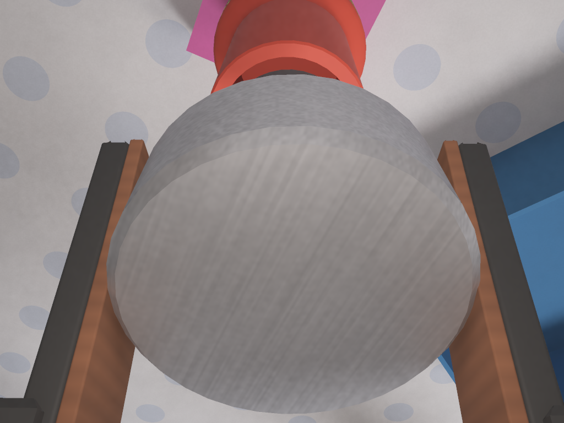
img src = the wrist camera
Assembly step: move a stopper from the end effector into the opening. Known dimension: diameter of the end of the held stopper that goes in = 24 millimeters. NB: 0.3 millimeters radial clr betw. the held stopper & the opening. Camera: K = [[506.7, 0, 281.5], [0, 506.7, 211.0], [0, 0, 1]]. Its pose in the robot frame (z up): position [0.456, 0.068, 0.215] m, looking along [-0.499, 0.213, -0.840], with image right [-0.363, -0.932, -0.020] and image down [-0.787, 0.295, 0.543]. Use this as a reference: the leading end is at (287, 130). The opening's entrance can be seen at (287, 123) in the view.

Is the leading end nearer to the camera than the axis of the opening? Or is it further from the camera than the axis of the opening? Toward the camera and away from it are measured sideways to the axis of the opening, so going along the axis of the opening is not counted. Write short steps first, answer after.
Leading end at (287, 130), opening at (287, 123)
Gap along the axis ≈ 15.3 mm
Pushed straight in, it lands at (288, 95)
Its miss has a component of 28.3 px nearer to the camera
Scale that way ≈ 5.24 px/mm
Offset = 28.3 / 5.24 = 5.4 mm
=> nearer
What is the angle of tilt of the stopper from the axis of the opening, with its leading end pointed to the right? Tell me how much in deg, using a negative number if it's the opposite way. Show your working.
Leading end at (287, 130)
30 mm back along its center line: (291, 249)
If it were straight, that would be at (284, 249)
The difference has a component of 7.1 px to the right
At about 9.68 px/mm, that's 7.1 / 9.68 = 0.7 mm
Its rear end leans asin(0.7 / 30) = 1° that way, so its leading end points to the left
=> -1
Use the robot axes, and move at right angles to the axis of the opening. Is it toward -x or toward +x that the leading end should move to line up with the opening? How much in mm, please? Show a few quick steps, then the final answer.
Move to the right ≈ -0.1 mm, along [-0.38, -0.92, 0.00]
Move further from the camera ≈ 5.4 mm, along [-0.92, 0.38, 0.00]
x: -0.1 × -0.38 + 5.4 × -0.92 = -4.9 mm
=> -x, 4.9 mm
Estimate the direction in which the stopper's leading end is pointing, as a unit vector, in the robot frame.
[0.01, 0.02, -1.00]
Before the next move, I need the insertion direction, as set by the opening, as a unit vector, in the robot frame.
[0.00, 0.00, -1.00]
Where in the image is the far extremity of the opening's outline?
(286, 181)
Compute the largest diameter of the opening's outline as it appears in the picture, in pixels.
133 px
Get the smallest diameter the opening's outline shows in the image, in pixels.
124 px
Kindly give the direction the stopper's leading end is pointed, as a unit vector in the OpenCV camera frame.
[0.00, -0.54, 0.84]
